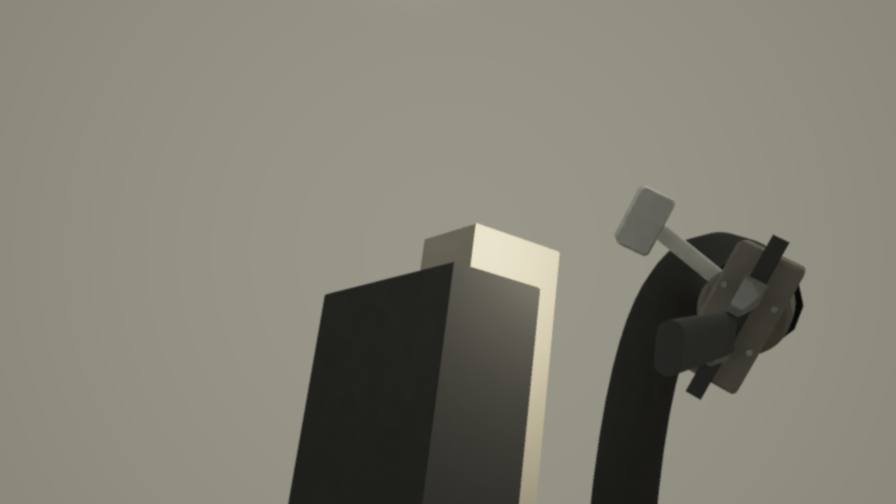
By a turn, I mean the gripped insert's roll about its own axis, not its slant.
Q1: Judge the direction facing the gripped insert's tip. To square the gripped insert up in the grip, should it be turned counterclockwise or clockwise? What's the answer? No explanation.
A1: Clockwise
